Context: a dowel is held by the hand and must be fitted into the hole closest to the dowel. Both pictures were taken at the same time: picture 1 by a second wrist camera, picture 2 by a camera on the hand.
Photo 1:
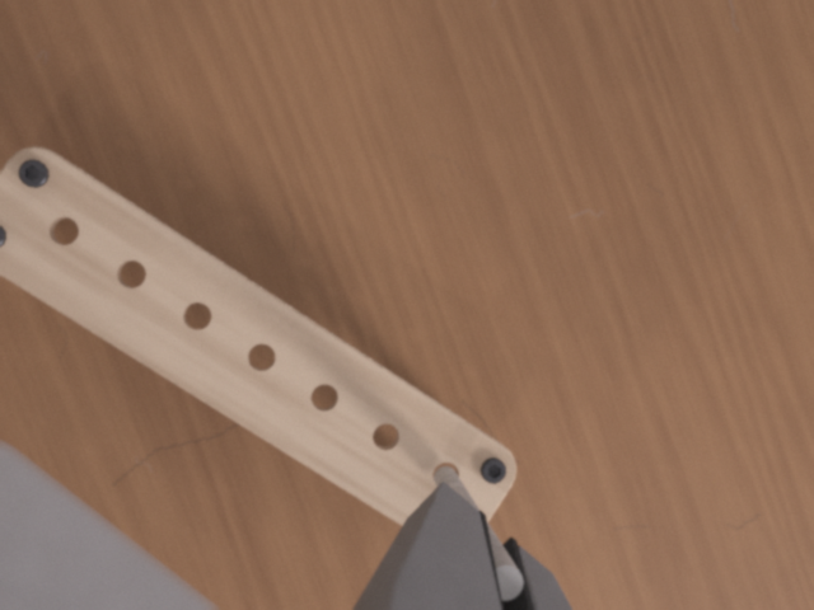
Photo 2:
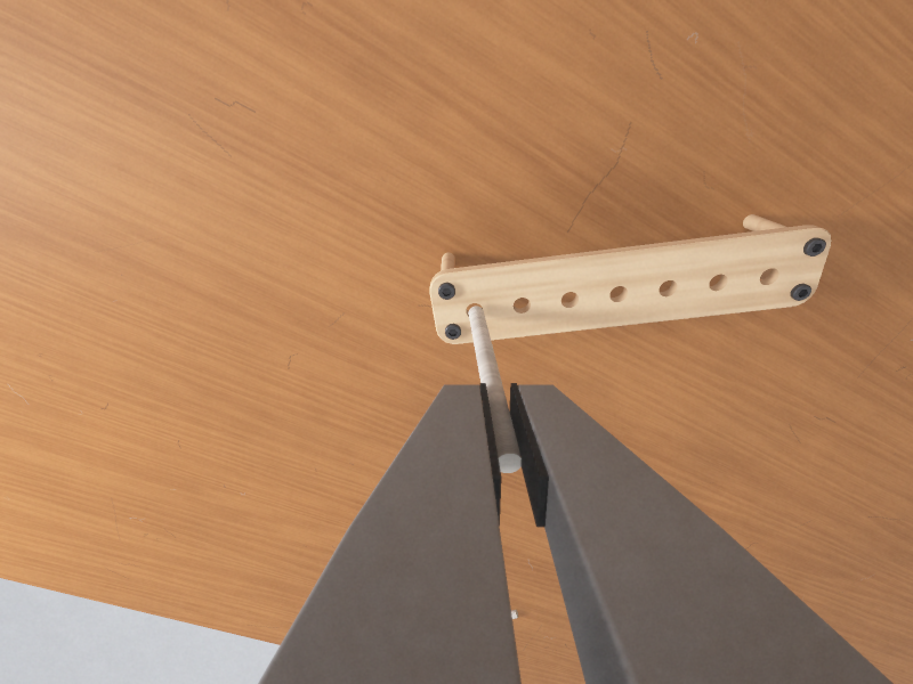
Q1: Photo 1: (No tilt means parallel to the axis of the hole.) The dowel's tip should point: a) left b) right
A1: a

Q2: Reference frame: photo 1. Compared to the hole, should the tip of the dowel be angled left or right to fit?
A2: Left.
